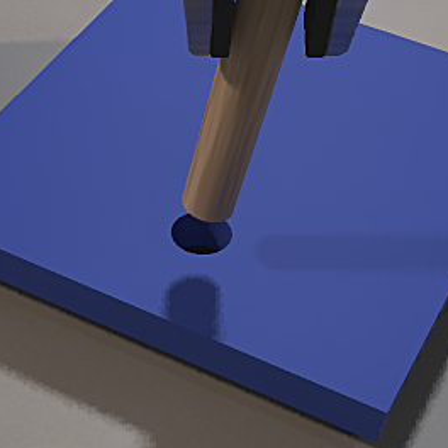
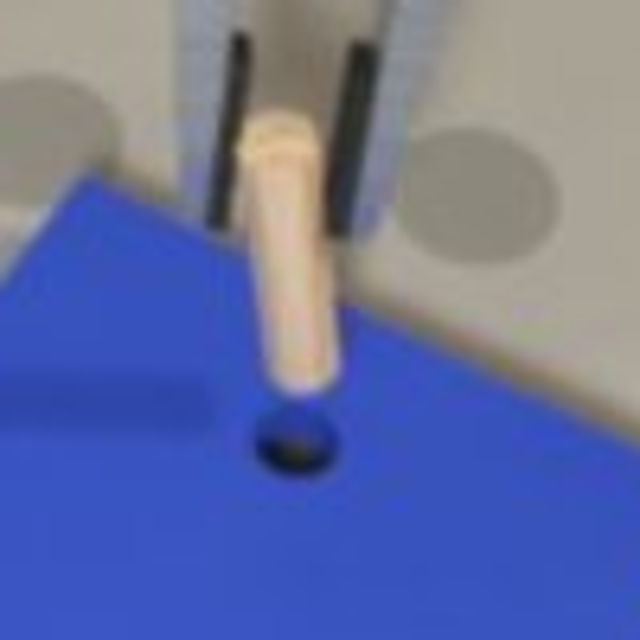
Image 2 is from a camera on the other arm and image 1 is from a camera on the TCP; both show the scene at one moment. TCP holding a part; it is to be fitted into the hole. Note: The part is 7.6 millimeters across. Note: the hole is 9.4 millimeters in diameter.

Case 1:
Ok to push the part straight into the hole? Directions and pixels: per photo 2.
Not yet. Tilt the part's upper end 9° to the right and 2° further from the camera, pivoting on its leading end. Move the part 0.7 mm to the right and 3.9 mm nearer to the camera. Then guide it straight in.
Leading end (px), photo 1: (207, 204)
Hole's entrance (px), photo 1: (201, 232)
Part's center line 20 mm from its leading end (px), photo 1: (245, 77)
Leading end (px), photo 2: (302, 362)
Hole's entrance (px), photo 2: (295, 440)
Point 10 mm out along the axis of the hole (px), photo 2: (304, 389)
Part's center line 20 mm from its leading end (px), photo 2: (289, 252)
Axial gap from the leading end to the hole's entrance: 9.0 mm
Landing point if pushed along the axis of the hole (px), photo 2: (294, 408)
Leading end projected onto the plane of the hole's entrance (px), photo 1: (203, 251)

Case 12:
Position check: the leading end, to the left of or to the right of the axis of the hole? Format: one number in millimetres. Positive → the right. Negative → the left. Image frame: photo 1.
0.5
